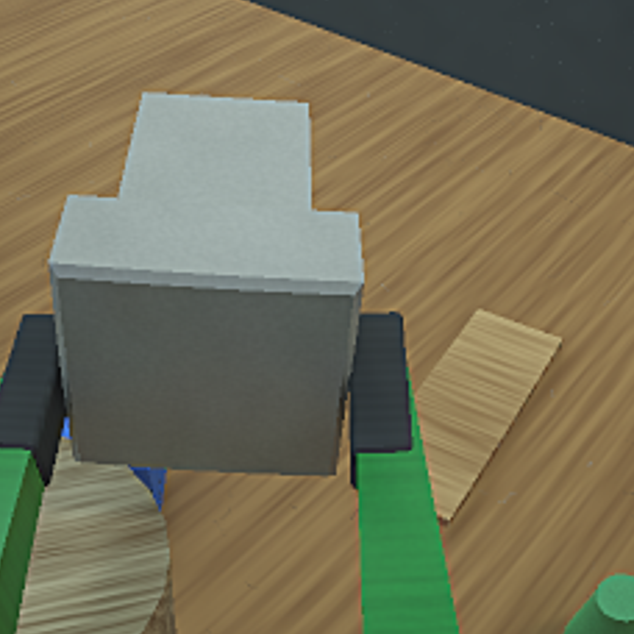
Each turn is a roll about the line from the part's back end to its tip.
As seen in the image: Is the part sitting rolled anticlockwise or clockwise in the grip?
clockwise
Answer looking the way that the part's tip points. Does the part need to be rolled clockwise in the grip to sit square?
no
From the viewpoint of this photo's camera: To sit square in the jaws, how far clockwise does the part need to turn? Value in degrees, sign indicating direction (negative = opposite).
-7
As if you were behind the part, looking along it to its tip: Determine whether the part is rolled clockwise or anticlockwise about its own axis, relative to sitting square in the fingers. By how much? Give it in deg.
clockwise, 7°
